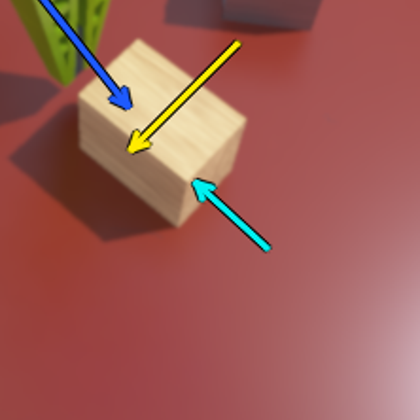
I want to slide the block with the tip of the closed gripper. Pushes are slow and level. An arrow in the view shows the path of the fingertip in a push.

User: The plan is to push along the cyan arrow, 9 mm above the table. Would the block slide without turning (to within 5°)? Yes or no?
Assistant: Yes
